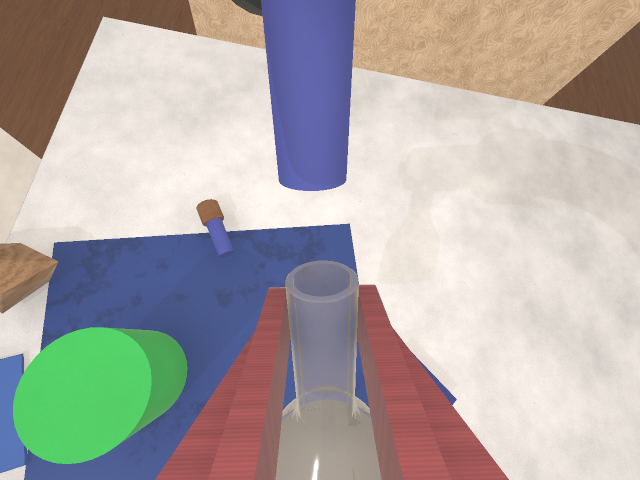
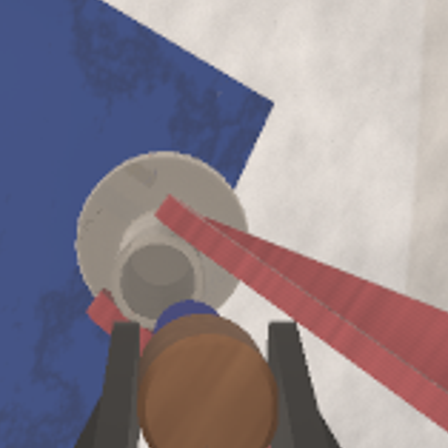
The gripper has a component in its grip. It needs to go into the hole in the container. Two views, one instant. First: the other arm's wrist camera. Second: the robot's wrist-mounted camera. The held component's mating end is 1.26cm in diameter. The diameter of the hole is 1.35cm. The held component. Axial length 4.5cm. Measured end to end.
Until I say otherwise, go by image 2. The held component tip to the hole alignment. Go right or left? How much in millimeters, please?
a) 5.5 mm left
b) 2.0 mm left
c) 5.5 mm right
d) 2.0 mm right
a

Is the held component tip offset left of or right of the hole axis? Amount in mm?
right, 5.5 mm

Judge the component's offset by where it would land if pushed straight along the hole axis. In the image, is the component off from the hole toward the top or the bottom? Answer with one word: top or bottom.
bottom

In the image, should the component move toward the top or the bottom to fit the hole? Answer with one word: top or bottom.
top

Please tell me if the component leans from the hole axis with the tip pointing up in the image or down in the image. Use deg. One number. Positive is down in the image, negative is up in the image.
-1

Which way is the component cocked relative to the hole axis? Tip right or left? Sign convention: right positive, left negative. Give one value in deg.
-3

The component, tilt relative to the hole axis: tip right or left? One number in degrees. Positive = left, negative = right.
3
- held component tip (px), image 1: (312, 179)
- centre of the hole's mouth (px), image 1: (321, 278)
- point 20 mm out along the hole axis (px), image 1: (319, 196)
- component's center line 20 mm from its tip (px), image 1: (309, 43)
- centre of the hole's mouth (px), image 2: (157, 281)
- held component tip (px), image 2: (189, 337)
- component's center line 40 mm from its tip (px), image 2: (206, 398)
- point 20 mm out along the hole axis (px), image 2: (155, 298)
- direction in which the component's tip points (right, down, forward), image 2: [-0.04, 0.07, 1.00]
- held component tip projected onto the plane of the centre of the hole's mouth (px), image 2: (188, 311)
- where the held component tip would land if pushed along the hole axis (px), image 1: (317, 298)
